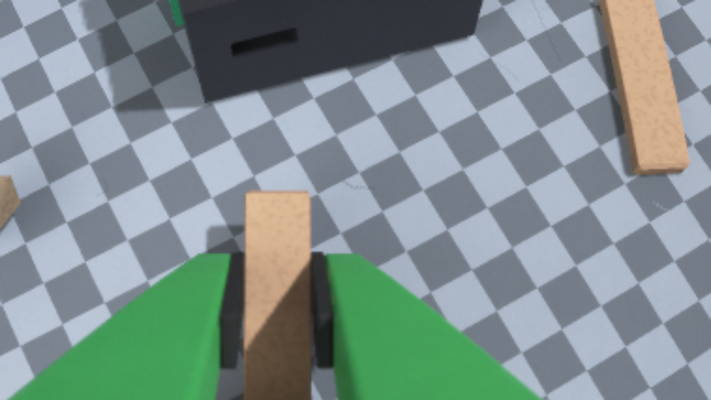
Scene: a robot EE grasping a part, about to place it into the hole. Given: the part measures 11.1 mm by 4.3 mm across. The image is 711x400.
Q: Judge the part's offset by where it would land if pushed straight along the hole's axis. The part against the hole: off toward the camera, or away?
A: away
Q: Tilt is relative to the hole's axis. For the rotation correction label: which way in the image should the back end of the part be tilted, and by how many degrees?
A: Right, 15°
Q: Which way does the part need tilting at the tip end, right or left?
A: Left
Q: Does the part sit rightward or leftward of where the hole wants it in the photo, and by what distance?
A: Leftward, 5.4 mm
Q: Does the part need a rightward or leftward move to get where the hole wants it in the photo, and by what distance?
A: Rightward, 5.4 mm
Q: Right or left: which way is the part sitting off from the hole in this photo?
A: left
